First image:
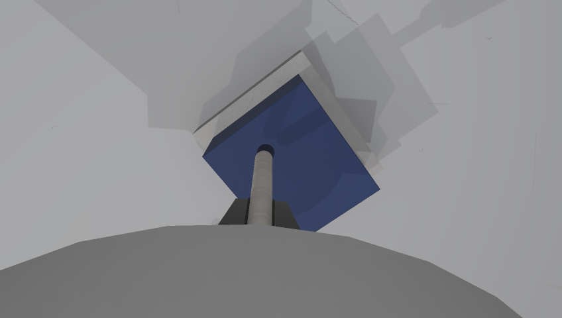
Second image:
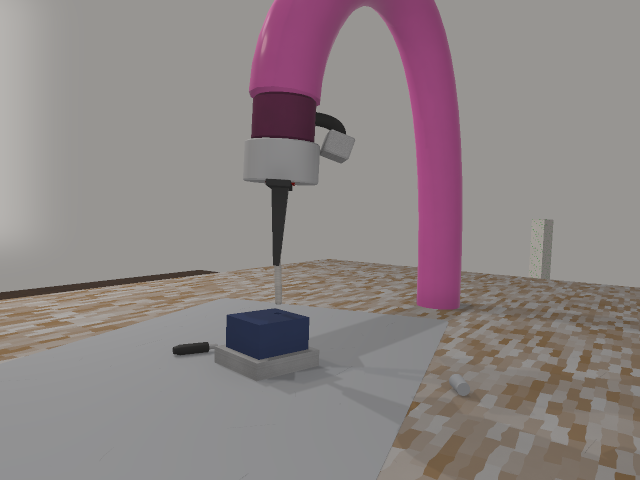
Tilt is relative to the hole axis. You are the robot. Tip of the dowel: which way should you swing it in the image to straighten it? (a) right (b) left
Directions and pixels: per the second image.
b
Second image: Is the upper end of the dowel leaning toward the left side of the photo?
Yes
